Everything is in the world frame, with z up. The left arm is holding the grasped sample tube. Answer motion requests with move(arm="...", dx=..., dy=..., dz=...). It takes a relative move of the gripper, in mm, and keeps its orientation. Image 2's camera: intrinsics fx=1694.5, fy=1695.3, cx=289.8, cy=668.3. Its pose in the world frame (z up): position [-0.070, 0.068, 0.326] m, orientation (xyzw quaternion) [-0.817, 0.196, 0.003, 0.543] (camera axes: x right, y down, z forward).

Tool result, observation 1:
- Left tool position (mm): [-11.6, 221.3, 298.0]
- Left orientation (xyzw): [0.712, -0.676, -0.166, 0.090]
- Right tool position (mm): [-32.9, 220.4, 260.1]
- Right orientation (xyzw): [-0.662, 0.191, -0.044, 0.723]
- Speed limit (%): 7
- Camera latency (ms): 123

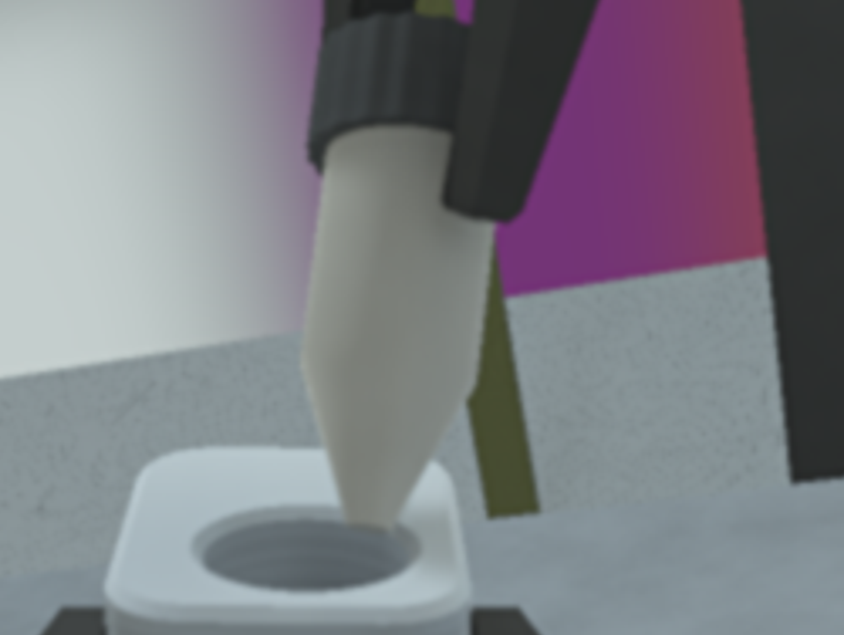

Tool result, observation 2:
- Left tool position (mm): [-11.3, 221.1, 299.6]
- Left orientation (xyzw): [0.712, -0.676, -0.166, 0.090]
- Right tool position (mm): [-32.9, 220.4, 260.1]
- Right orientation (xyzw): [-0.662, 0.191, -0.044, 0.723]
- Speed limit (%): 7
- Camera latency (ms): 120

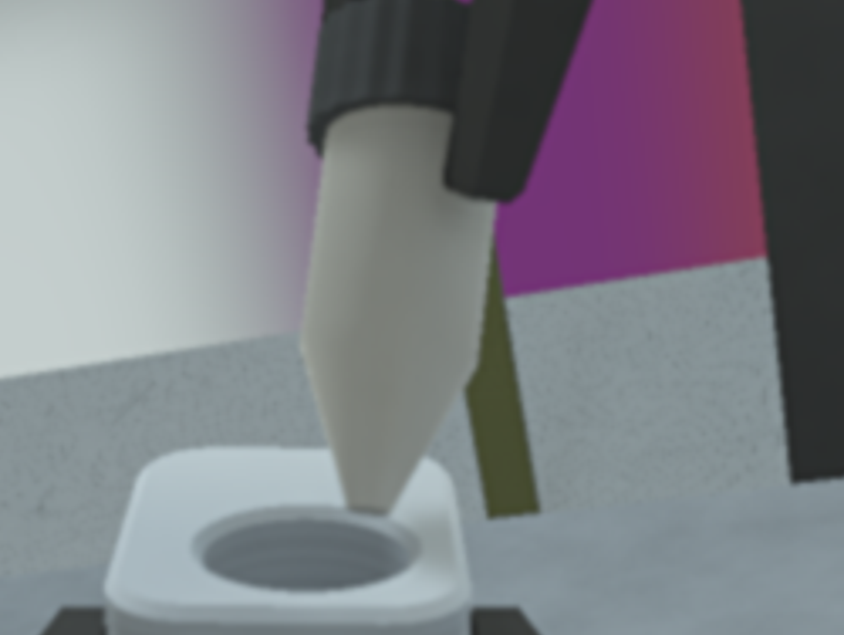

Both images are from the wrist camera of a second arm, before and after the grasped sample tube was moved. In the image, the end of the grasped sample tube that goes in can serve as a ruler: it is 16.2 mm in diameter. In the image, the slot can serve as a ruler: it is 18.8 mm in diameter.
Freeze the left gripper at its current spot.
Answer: move(arm="left", dx=0.0, dy=0.0, dz=0.0)
